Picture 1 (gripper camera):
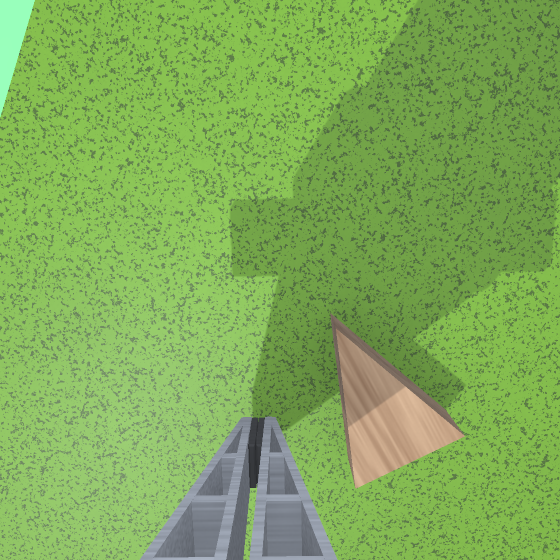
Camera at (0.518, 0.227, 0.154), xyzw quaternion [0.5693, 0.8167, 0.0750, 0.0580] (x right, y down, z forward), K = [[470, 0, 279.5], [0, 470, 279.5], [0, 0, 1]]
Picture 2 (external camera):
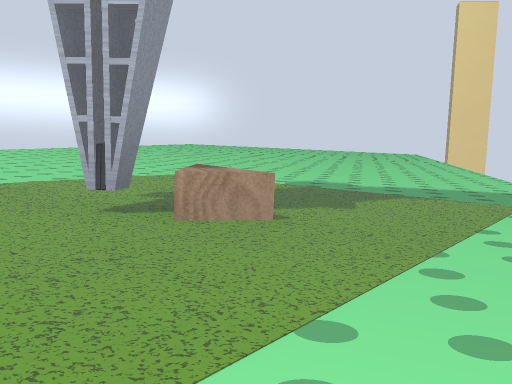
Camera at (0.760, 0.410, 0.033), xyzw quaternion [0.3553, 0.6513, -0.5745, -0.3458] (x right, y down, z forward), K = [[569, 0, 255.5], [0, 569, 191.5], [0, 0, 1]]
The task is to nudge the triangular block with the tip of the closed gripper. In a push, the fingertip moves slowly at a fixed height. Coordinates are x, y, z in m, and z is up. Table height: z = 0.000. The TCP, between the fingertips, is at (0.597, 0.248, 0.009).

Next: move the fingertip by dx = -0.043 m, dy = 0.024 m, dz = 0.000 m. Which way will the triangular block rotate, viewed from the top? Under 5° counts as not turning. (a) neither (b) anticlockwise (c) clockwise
c

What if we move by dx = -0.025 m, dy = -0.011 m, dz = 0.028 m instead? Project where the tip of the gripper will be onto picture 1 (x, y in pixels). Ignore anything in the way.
(245, 394)

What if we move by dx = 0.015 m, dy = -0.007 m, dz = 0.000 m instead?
(225, 467)

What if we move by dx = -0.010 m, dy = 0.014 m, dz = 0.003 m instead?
(308, 429)

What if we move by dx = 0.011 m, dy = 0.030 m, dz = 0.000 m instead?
(329, 492)
